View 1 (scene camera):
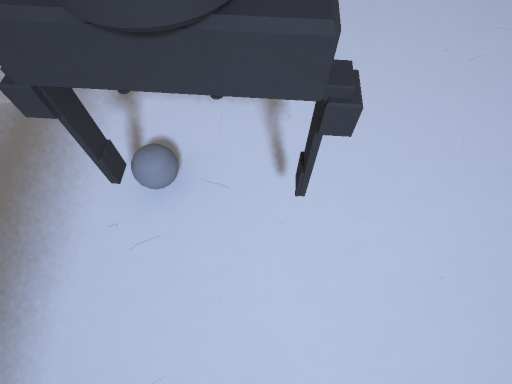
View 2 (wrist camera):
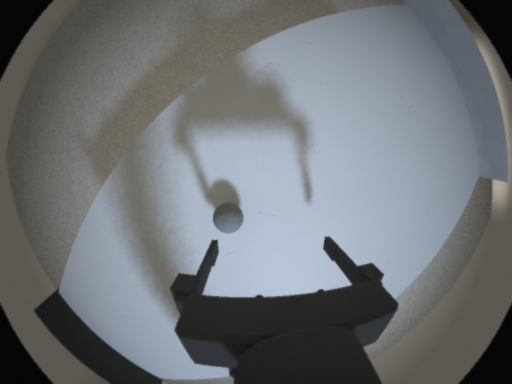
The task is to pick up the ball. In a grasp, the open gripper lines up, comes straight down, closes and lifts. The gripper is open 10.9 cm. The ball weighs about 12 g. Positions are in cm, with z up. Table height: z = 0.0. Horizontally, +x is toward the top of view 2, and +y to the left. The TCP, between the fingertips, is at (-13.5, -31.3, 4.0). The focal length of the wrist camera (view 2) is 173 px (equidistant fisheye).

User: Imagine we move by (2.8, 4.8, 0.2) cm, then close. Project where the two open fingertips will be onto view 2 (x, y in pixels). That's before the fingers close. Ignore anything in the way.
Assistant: (170, 219) and (281, 220)

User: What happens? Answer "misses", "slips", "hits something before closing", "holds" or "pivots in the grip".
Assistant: misses
